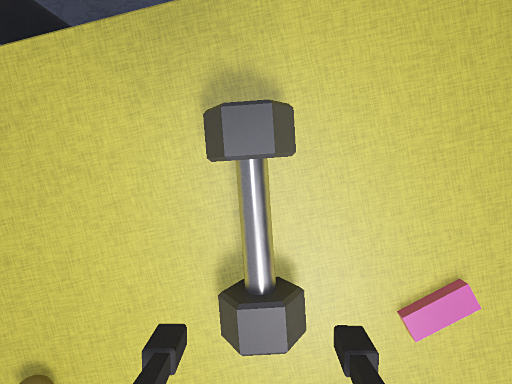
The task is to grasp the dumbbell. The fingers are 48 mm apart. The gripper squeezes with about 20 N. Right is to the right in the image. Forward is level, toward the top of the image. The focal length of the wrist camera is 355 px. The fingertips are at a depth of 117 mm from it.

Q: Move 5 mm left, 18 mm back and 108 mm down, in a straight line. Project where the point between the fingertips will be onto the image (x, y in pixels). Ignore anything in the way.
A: (252, 277)

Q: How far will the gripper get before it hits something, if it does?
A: All the way
